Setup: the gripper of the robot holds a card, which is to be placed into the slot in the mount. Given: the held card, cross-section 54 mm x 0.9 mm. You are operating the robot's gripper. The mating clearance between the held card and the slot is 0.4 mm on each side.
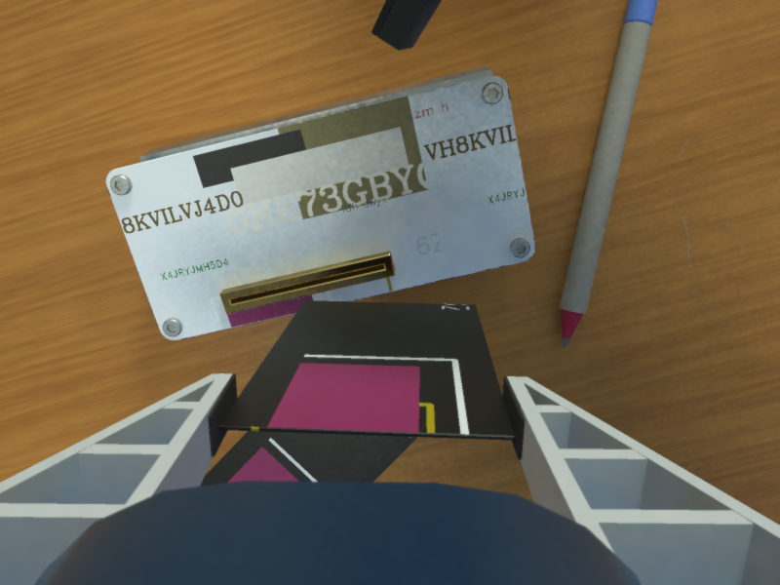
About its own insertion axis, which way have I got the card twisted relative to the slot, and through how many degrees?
Clockwise, through 14 degrees.

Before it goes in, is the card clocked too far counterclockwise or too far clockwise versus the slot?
clockwise

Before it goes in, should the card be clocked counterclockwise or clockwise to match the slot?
counterclockwise

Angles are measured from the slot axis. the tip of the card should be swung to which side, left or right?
left

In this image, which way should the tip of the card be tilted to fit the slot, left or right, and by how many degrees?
Left, 3 degrees

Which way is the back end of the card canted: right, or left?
It's canted left.

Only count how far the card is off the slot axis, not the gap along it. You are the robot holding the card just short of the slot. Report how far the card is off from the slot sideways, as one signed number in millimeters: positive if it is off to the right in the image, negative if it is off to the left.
+28 mm

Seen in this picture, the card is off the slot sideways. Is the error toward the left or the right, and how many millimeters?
Toward the right, 28 mm
